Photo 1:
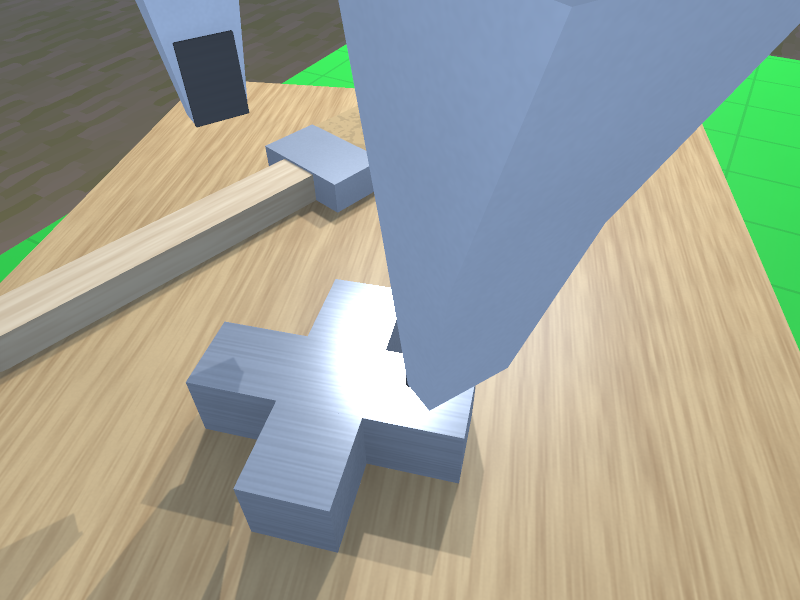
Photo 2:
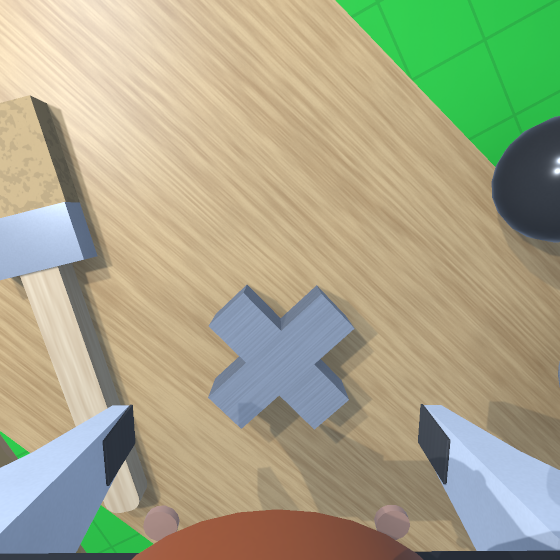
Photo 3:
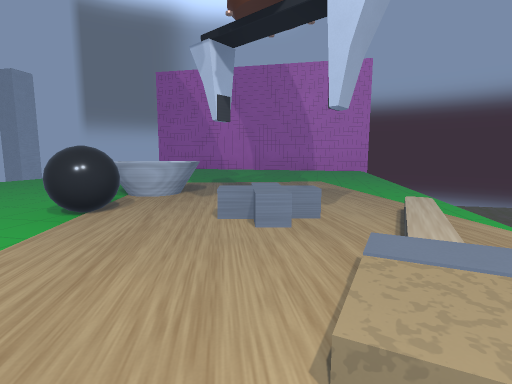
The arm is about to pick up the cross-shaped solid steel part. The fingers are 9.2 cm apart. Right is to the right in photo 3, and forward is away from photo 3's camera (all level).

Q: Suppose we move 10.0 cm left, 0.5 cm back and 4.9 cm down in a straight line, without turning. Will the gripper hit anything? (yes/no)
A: yes
